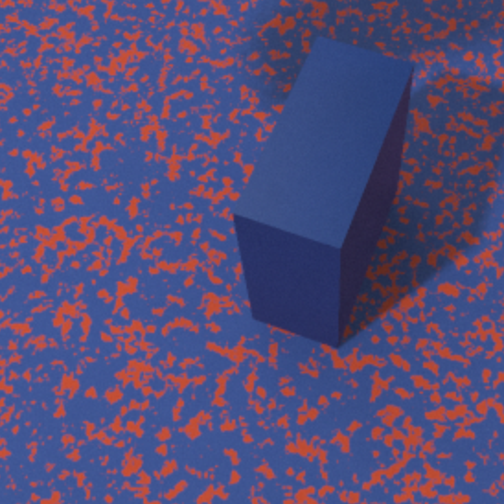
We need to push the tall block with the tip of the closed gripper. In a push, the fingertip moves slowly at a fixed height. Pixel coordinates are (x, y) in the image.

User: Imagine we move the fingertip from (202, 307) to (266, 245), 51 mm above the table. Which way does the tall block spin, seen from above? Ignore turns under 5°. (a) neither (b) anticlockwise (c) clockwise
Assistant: a
